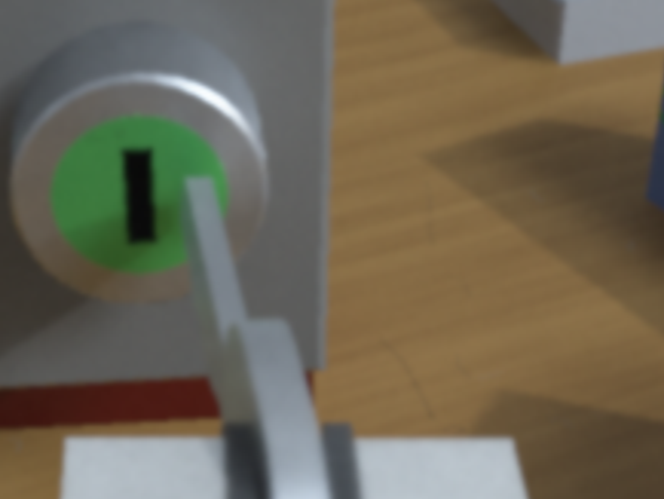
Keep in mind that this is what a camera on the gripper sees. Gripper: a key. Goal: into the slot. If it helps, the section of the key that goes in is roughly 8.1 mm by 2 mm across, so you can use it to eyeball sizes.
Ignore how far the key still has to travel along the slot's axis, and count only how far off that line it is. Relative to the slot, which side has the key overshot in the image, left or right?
Right
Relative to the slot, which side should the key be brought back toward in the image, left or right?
Left
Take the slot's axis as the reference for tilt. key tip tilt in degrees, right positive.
-4
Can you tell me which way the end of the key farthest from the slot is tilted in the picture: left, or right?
Right
